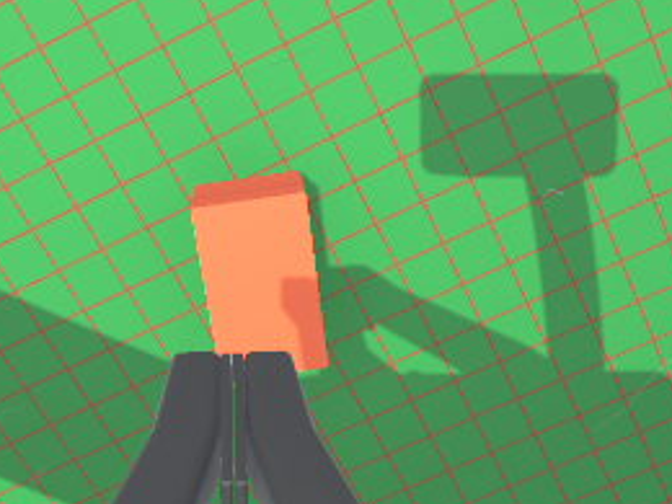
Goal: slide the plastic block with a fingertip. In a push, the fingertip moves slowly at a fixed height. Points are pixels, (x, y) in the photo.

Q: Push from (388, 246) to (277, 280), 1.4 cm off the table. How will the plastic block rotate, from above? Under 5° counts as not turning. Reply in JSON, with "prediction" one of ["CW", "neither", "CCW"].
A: {"prediction": "neither"}
